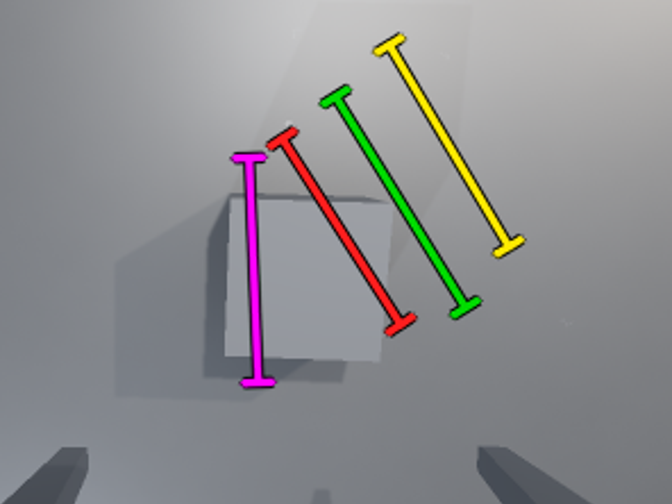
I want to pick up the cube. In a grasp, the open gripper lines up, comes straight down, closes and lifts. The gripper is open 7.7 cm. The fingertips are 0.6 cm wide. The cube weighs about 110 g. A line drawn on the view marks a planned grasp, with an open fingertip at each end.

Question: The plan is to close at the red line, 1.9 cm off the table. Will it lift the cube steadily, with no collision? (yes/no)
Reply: no
